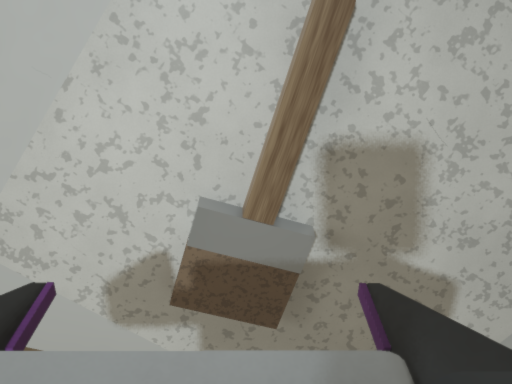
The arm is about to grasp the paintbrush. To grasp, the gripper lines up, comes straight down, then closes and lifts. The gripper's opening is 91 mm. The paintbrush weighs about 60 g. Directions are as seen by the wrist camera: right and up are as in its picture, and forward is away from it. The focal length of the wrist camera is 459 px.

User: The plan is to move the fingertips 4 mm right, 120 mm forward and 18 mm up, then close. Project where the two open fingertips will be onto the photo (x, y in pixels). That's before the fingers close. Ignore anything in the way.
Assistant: [155, 210] and [317, 211]

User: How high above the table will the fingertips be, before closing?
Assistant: 7 mm

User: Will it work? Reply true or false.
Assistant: true
